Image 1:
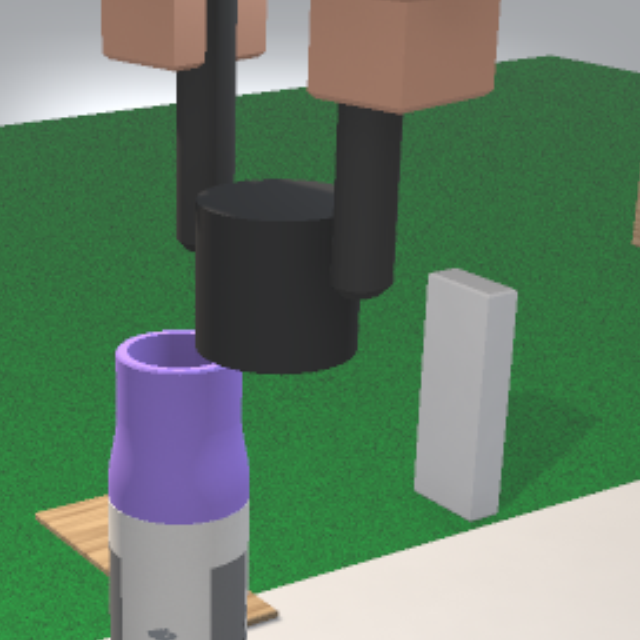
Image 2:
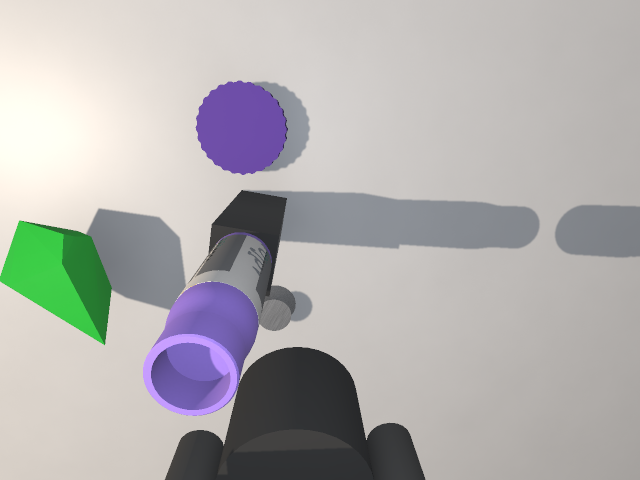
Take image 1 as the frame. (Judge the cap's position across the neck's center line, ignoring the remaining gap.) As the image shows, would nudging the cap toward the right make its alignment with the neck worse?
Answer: Yes
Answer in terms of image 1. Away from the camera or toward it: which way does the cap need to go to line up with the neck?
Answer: away
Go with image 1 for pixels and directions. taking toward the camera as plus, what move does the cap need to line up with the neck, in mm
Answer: -21 mm
